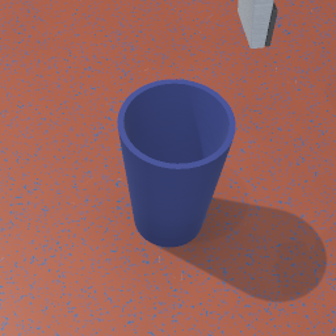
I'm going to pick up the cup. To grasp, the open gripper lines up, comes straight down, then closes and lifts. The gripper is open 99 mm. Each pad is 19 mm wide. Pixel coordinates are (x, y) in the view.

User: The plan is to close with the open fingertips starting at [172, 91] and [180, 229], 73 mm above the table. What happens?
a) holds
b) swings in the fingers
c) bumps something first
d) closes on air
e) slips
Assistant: a
